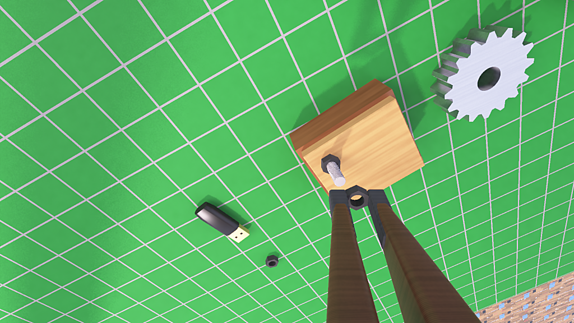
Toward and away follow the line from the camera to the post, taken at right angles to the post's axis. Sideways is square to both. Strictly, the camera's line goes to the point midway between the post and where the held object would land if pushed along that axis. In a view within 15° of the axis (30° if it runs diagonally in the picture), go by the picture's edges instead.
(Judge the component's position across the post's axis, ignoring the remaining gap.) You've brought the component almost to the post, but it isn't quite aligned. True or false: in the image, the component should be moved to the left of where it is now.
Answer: True
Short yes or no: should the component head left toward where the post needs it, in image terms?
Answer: Yes
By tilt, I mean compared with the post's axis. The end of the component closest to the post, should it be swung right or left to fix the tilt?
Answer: It should be swung left.
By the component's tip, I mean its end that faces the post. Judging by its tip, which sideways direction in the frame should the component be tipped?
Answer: Left
